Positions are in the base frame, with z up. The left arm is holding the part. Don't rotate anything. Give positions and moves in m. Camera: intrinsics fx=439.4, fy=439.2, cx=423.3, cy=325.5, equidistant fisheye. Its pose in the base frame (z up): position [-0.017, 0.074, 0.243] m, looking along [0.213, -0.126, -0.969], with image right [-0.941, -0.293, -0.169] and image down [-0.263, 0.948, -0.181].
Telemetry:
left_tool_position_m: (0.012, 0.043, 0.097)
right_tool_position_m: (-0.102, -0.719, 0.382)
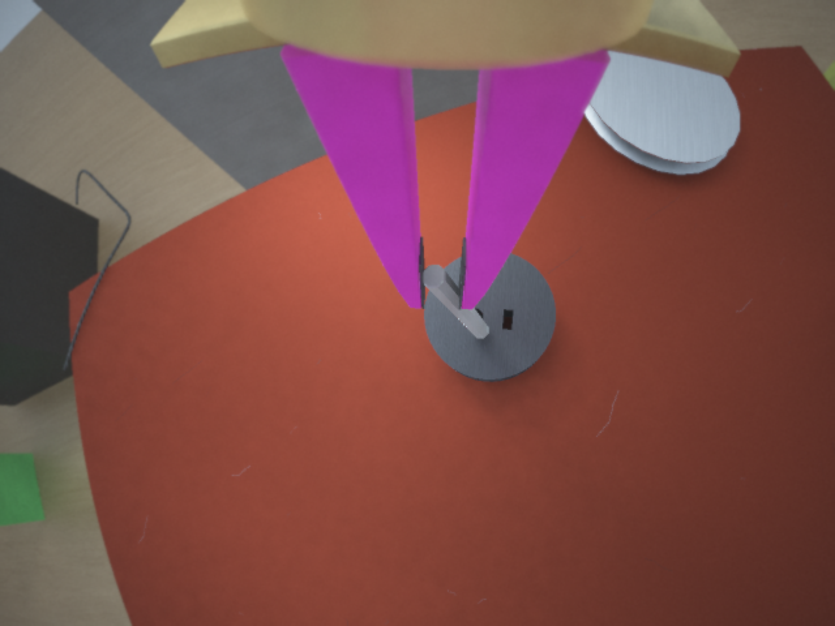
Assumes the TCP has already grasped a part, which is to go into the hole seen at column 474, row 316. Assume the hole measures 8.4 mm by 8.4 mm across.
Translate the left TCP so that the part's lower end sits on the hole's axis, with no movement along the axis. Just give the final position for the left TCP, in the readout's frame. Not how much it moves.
(0.017, 0.037, 0.097)
